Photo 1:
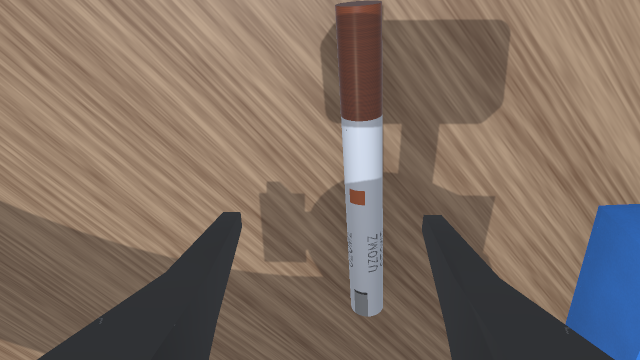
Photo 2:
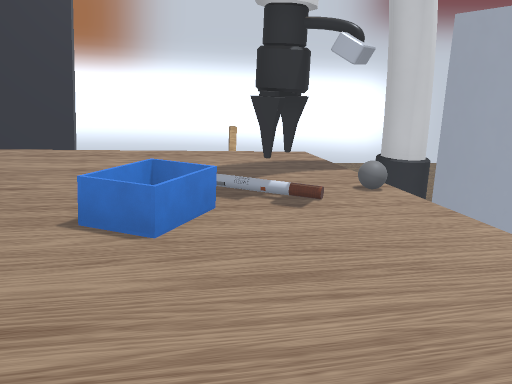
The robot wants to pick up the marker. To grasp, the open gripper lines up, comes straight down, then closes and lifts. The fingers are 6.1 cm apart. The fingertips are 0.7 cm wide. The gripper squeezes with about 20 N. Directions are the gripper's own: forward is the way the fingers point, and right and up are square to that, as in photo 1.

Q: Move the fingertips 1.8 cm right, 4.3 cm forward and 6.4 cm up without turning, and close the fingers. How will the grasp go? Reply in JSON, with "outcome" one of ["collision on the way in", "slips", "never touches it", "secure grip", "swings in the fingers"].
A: {"outcome": "secure grip"}

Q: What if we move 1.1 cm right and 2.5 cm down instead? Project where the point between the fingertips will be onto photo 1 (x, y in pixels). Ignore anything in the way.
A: (360, 277)

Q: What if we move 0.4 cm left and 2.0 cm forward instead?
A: (322, 190)

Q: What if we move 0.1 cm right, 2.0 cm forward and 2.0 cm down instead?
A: (333, 233)

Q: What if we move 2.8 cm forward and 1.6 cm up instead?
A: (332, 142)

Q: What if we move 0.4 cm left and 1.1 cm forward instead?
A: (319, 202)
